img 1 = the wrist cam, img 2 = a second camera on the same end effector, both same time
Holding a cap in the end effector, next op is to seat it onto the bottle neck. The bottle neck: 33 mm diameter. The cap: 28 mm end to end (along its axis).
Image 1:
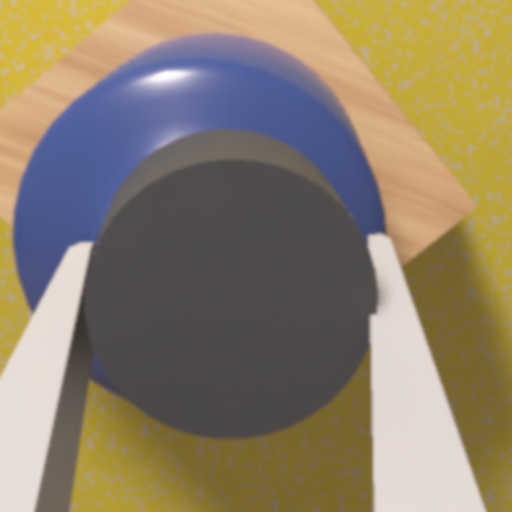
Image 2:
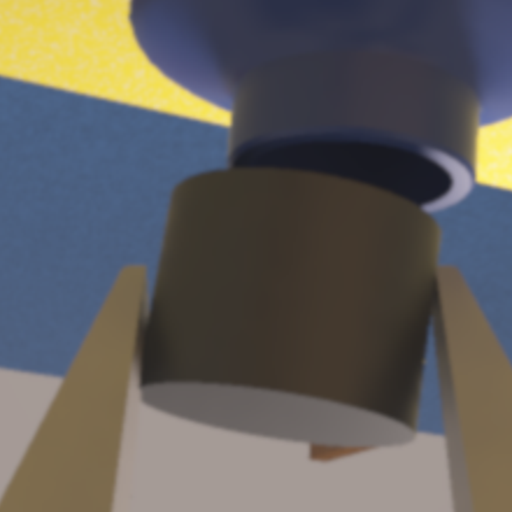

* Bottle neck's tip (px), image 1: (194, 277)
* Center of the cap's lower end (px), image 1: (227, 251)
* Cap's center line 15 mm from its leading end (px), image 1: (231, 277)
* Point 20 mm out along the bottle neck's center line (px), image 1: (183, 318)
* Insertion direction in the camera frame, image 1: [-0.09, -0.27, 0.96]
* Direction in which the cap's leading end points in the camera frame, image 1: [-0.16, -0.25, 0.96]
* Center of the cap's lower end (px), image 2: (305, 216)
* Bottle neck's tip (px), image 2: (350, 179)
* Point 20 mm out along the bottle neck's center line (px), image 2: (340, 326)
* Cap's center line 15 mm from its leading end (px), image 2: (289, 323)
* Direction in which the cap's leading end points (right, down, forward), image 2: [0.15, -0.95, 0.27]
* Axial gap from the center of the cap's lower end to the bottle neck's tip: 4.0 mm
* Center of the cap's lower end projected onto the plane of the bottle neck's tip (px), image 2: (308, 188)
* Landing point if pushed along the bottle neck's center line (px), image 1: (228, 244)
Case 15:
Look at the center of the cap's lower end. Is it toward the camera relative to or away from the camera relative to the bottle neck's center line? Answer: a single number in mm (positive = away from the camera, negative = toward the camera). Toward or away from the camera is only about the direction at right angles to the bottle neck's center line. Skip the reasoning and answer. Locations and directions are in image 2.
+4.8
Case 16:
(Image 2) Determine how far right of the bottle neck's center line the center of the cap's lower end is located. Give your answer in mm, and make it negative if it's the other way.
-5.6
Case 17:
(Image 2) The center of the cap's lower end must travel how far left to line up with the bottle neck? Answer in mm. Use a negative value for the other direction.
-5.6
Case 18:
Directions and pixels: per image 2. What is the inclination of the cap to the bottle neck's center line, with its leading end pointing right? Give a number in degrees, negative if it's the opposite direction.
+4
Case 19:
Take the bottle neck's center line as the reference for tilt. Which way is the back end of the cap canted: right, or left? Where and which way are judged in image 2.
It's canted left.
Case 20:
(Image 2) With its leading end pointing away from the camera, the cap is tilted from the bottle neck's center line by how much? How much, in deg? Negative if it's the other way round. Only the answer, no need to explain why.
-1
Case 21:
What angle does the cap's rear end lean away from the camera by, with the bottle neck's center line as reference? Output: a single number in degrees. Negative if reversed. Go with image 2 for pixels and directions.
+1
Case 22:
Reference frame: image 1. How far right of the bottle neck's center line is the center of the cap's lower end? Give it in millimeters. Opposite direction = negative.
+4.1
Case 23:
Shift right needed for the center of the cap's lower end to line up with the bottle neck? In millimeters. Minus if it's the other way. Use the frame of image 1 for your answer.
-4.1
